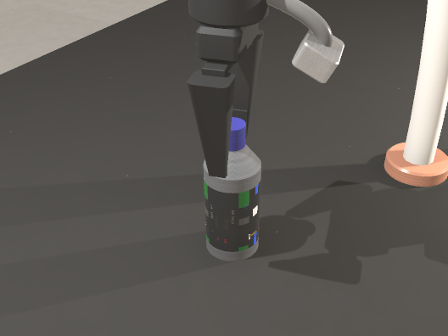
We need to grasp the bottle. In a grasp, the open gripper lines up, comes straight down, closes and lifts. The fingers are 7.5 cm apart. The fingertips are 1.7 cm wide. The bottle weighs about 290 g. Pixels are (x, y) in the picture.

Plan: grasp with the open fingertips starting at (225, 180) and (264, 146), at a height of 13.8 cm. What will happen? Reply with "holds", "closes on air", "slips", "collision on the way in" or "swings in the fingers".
closes on air
